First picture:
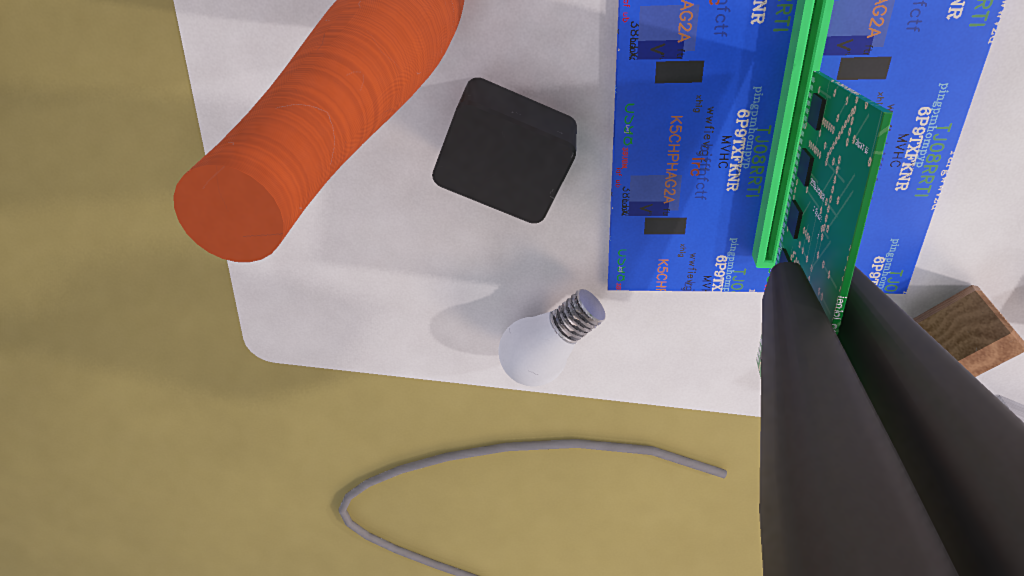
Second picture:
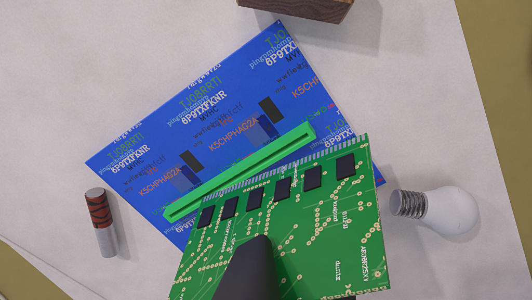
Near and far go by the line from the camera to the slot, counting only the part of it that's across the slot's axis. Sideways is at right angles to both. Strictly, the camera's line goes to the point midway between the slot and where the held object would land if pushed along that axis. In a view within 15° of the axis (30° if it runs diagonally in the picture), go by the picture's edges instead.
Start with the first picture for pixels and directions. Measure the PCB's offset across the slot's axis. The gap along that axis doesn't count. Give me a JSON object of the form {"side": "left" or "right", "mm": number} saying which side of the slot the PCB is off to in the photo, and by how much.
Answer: {"side": "left", "mm": 14.7}
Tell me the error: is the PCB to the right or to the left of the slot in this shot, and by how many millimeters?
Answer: To the left, 14.7 millimeters
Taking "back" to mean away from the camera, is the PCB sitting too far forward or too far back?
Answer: too far back
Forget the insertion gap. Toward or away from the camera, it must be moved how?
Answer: Toward the camera
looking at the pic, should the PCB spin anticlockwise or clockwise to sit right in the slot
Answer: anticlockwise
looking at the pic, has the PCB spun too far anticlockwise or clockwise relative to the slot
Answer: clockwise
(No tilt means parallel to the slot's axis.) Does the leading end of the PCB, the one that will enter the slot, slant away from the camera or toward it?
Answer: away
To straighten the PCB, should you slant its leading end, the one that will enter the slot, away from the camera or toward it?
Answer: toward
